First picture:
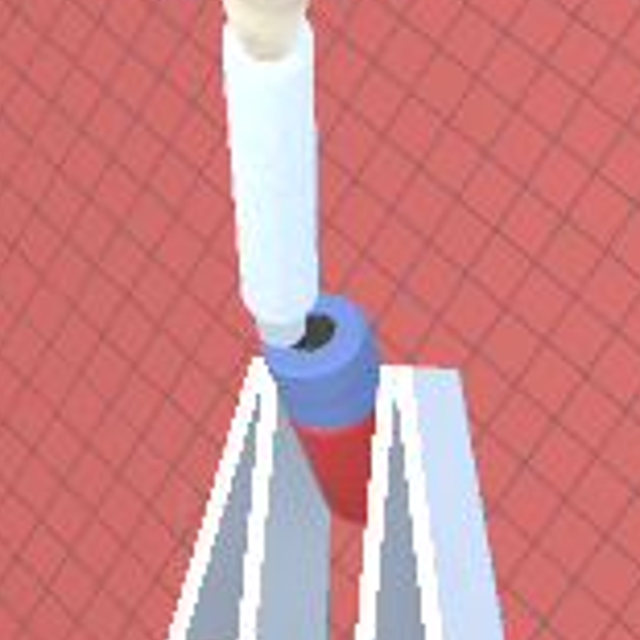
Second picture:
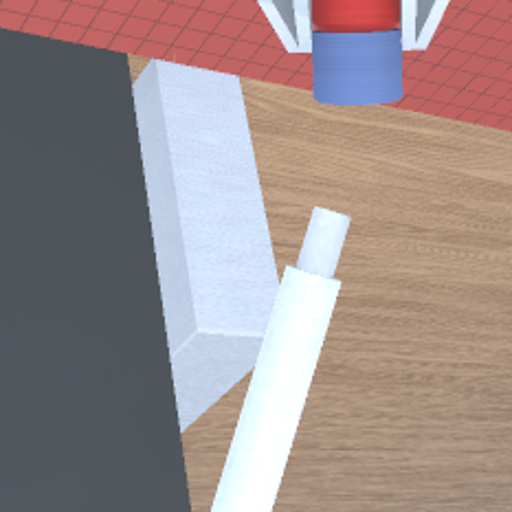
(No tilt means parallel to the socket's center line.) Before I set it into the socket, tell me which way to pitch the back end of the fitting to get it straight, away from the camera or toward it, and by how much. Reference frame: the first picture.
Away from the camera by 20°

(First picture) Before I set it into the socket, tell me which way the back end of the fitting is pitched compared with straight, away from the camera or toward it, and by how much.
Toward the camera by 20°

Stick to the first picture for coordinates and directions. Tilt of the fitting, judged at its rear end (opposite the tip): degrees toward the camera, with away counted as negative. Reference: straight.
20°

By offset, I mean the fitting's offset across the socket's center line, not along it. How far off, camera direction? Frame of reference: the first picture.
8.8 mm too close to the camera.

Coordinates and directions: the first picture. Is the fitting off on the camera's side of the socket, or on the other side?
the camera's side

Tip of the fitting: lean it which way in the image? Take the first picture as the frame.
Right

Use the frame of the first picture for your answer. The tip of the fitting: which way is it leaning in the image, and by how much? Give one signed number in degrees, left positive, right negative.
9°

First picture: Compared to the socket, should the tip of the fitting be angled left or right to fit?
Right.
